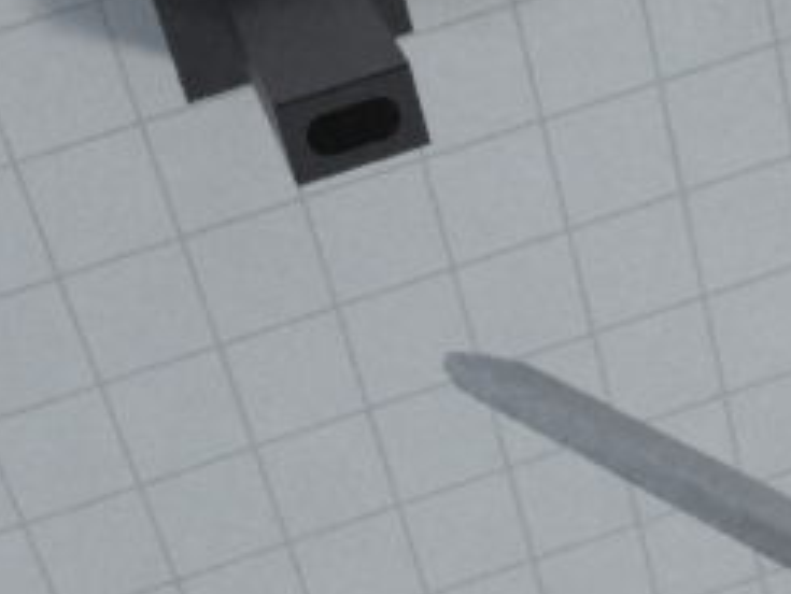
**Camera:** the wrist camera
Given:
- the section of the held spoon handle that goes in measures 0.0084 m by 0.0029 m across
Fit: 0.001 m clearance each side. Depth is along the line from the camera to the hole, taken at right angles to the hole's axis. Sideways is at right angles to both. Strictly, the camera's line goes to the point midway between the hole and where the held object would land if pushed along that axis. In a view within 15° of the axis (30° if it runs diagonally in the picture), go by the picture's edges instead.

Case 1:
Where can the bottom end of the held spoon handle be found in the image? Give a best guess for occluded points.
[466, 362]
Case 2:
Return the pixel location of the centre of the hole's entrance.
[353, 126]
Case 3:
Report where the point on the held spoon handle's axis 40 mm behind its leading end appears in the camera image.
[777, 525]
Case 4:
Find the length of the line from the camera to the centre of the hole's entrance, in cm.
23.0 cm
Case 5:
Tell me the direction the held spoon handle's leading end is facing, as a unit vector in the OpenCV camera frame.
[-0.57, -0.33, 0.76]
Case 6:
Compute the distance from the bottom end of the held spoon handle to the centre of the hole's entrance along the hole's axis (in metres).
0.0514 m
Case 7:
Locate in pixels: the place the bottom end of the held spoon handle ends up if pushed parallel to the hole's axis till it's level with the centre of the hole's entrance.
[355, 149]
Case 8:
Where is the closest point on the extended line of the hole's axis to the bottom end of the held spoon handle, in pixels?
[464, 336]
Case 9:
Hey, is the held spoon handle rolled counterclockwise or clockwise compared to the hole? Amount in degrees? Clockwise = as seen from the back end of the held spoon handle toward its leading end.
Clockwise, 32°
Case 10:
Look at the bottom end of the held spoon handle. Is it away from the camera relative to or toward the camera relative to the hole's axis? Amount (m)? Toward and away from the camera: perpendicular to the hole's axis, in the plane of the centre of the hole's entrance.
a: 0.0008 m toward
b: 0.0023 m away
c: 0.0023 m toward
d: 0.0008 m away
b
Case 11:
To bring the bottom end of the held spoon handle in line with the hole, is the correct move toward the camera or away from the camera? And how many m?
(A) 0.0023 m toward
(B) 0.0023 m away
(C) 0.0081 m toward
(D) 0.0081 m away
A
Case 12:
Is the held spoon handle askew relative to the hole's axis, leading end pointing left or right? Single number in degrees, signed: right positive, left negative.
-21
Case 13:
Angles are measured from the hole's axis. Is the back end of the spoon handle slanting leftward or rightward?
It slants rightward.
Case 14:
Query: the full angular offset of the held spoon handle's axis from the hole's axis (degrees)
22°
